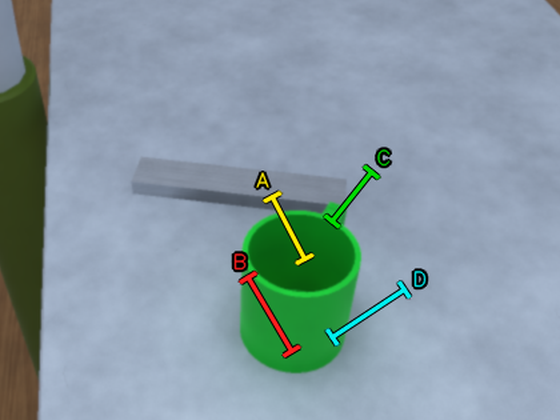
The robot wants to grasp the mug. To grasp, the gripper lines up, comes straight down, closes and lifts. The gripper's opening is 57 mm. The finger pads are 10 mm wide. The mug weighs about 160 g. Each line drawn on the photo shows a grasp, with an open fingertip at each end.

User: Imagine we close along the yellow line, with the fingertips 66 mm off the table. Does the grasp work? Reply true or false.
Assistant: true
